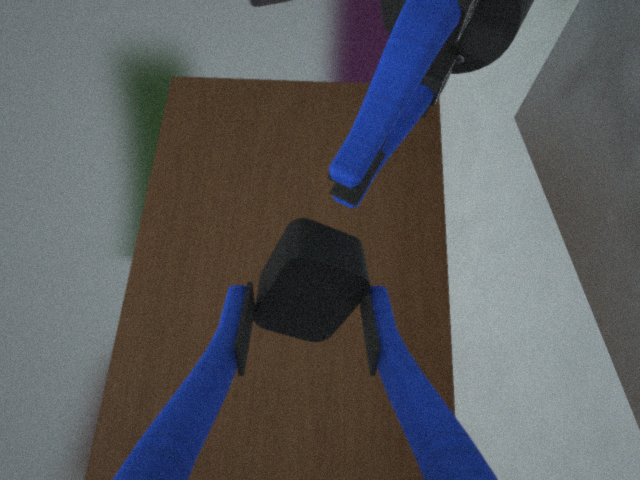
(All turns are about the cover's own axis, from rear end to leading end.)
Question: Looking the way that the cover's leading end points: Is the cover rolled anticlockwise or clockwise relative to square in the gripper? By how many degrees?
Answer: 25° clockwise
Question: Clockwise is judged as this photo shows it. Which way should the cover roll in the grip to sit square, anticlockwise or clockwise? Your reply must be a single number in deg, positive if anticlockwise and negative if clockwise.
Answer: +25
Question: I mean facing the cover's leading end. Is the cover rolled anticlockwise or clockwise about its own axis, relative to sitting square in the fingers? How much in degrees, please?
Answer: 25° anticlockwise
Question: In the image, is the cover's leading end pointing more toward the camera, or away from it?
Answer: Away
